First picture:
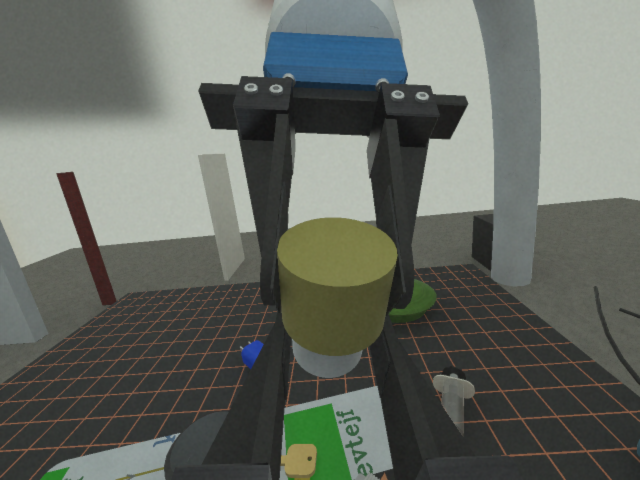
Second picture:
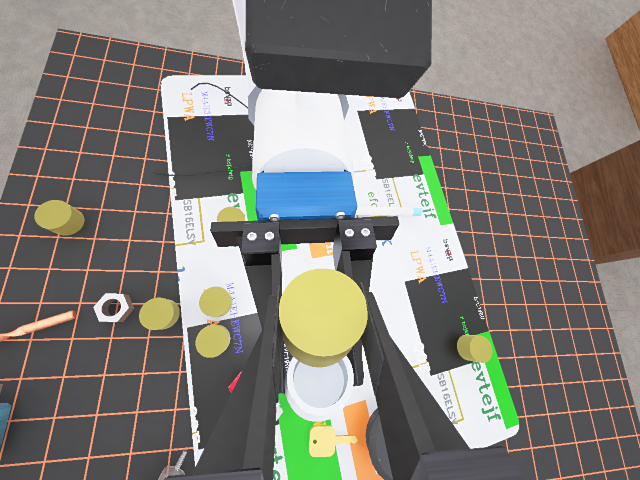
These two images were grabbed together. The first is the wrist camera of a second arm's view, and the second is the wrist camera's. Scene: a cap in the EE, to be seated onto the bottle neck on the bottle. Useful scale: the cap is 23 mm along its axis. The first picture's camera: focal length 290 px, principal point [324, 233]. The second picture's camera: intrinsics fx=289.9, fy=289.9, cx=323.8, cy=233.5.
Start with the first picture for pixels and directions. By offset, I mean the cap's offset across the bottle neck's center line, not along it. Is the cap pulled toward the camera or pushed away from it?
pulled
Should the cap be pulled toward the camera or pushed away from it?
pushed
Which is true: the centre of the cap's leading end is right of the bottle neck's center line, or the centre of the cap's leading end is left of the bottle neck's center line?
right
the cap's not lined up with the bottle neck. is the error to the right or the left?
to the right
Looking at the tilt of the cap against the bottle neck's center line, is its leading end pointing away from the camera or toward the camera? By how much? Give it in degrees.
0°
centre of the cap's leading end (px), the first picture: [333, 311]
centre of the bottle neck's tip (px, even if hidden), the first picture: [331, 279]
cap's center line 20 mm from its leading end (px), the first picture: [336, 256]
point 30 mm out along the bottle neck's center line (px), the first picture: [336, 201]
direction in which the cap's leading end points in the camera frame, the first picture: [-0.03, 0.85, 0.53]
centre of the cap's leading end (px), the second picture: [319, 327]
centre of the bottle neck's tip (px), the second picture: [320, 376]
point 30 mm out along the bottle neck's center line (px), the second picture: [326, 362]
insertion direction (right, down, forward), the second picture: [-0.07, 0.54, 0.84]
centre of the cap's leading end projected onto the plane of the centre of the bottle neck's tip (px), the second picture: [318, 329]
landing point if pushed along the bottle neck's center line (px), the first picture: [332, 318]
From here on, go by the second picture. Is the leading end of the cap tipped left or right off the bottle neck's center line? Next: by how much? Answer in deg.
left, 1°
